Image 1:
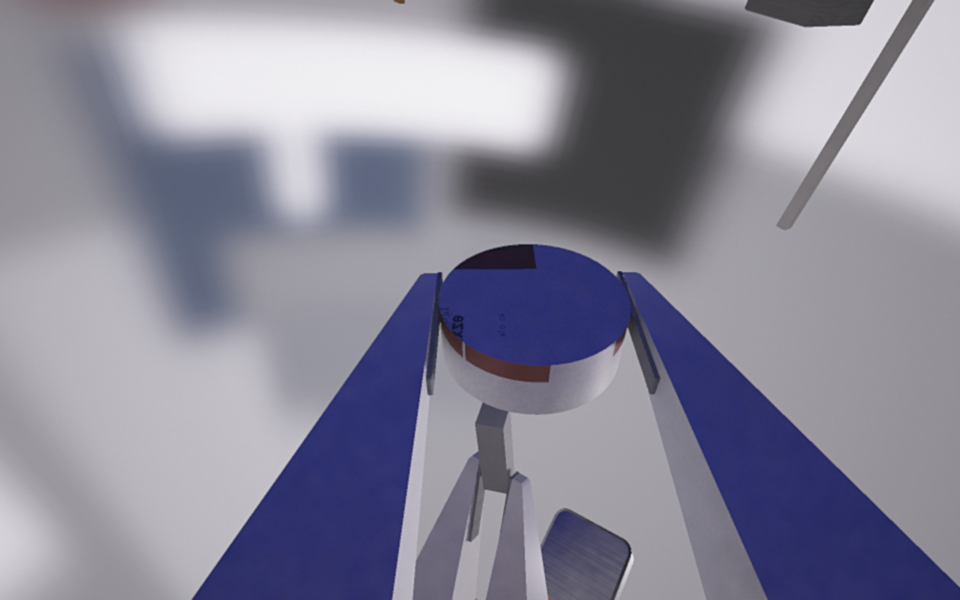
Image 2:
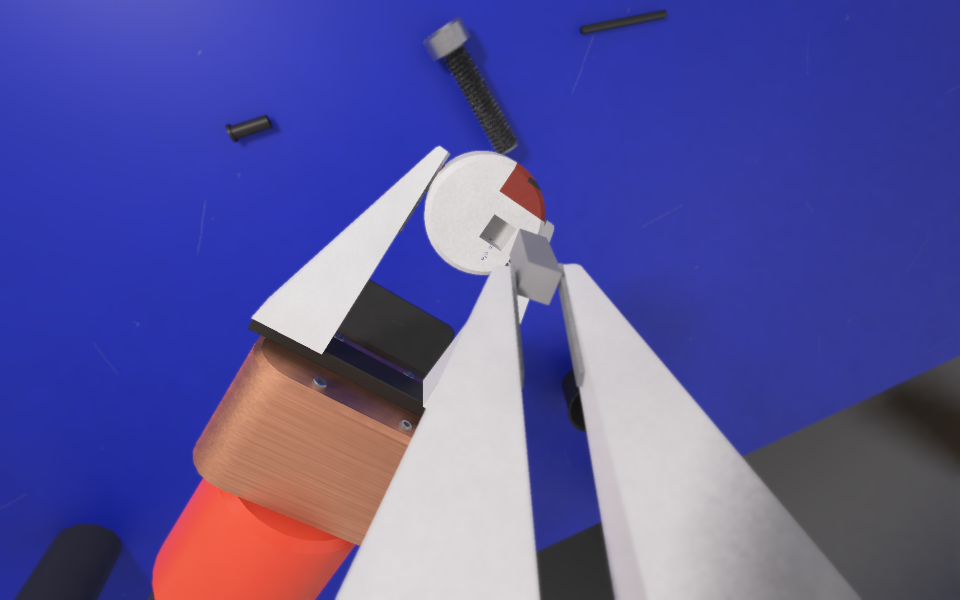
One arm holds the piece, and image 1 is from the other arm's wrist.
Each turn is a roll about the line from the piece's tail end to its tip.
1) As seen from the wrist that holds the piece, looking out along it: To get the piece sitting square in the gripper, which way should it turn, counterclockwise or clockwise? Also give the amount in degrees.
counterclockwise, 21 degrees
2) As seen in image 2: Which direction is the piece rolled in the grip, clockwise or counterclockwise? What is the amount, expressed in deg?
clockwise, 21 degrees
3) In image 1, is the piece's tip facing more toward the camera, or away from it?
toward
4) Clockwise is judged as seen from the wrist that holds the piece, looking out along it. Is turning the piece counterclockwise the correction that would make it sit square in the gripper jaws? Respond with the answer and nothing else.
yes
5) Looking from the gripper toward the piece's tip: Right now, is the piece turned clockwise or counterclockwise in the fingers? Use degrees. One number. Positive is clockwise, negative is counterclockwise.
21
